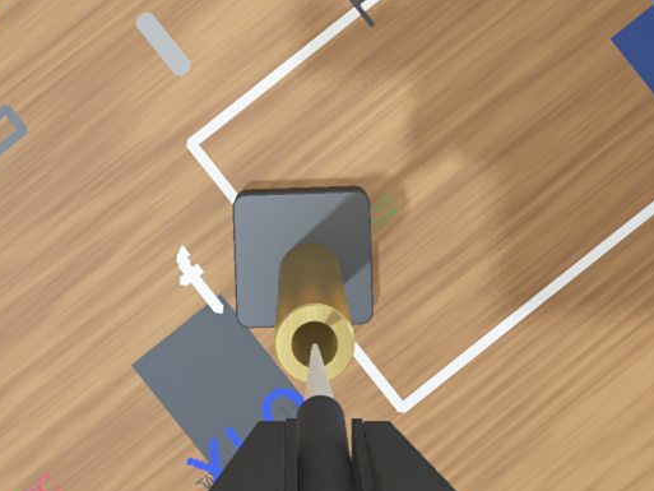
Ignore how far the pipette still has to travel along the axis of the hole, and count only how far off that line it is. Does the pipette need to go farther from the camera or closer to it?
Farther from the camera, by 2 mm.
